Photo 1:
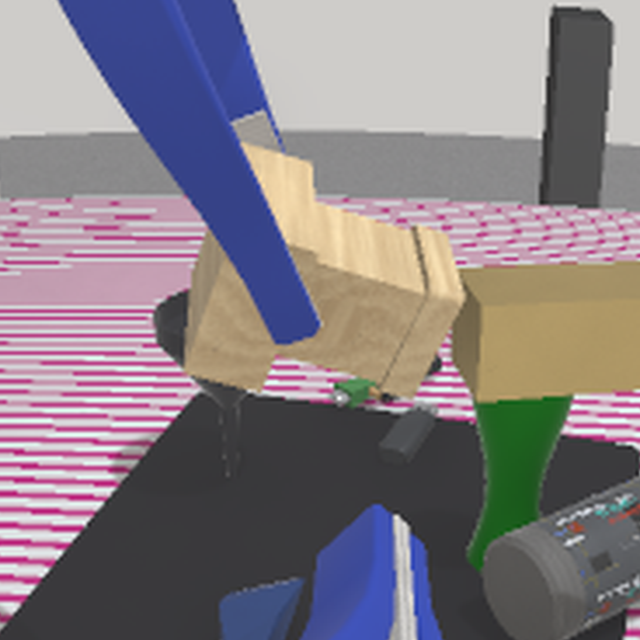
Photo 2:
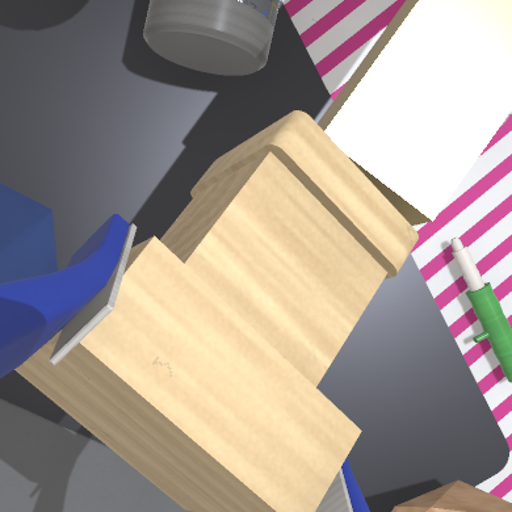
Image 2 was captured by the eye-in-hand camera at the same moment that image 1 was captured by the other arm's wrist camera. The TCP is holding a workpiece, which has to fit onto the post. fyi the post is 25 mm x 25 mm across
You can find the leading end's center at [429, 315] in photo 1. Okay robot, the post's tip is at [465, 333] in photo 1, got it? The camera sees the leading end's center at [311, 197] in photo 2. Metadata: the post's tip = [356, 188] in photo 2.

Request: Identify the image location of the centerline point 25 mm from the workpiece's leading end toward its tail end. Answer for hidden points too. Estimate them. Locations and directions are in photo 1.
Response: [334, 287]

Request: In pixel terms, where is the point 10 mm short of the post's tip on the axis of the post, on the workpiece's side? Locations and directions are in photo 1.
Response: [425, 336]

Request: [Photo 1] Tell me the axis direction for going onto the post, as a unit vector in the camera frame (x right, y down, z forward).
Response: [0.98, -0.10, 0.17]

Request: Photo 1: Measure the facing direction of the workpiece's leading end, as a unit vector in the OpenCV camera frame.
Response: [0.92, 0.21, 0.32]

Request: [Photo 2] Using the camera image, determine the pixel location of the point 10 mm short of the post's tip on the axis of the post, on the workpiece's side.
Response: [326, 230]

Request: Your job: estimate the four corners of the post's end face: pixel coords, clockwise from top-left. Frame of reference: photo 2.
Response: [291, 159], [321, 135], [432, 221], [386, 232]

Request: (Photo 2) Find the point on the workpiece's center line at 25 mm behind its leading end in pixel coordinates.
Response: [240, 296]

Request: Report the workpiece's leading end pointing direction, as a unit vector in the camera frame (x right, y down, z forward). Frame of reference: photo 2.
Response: [0.54, -0.75, 0.39]

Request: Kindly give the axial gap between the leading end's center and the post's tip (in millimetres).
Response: 8

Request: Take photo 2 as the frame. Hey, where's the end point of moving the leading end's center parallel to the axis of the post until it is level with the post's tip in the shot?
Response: [334, 165]

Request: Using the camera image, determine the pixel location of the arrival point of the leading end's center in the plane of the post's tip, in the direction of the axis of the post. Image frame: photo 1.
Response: [458, 313]

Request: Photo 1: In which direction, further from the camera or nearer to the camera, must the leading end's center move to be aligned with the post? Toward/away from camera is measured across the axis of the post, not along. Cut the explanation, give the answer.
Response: nearer

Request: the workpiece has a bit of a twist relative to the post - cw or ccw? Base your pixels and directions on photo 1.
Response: cw

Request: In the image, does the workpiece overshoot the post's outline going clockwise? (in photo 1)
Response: Yes.

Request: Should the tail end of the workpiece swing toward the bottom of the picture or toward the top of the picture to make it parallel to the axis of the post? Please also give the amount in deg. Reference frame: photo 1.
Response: 19° down

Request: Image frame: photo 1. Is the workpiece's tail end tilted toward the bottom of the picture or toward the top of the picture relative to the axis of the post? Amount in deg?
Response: 19° up

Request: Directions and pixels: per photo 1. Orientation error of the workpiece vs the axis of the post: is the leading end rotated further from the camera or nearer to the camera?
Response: further

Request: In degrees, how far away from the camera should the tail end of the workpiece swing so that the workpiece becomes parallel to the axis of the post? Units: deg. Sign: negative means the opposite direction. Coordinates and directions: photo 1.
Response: 7

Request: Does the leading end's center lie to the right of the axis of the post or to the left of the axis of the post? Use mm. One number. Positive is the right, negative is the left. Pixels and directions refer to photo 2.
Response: -6

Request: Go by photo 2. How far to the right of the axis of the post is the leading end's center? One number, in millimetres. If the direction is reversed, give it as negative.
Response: -6
